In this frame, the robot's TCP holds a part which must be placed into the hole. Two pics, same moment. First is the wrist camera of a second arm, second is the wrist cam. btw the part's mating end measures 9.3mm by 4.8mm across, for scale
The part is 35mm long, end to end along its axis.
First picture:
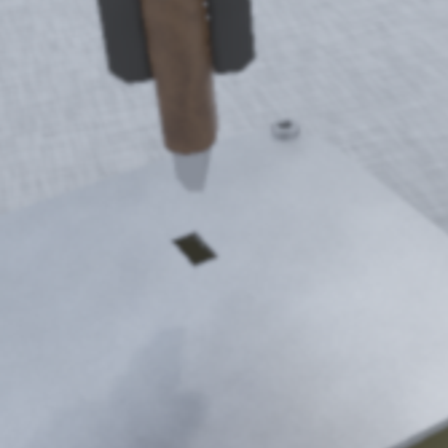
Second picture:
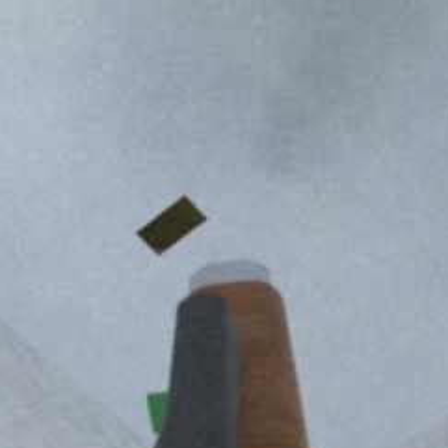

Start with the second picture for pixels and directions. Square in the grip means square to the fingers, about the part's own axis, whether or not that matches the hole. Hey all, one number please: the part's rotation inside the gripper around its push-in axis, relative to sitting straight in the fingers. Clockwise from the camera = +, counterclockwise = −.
10°
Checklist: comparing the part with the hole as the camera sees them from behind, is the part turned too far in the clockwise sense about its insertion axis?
Yes
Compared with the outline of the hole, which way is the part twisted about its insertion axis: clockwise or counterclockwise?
It's twisted clockwise.
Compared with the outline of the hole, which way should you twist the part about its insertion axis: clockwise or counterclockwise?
Twist it counterclockwise.
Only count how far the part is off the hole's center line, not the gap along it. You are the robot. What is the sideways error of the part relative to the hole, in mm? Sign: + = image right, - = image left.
+7.9 mm
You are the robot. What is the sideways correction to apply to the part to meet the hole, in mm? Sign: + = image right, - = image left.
-7.9 mm
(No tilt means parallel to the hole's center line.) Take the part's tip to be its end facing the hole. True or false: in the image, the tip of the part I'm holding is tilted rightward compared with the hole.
False
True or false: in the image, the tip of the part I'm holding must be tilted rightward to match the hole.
True
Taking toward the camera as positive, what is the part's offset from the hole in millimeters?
5.2 mm
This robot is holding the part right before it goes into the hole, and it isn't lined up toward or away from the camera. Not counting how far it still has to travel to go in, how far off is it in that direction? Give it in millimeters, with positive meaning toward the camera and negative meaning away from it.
+5.2 mm
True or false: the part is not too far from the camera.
True
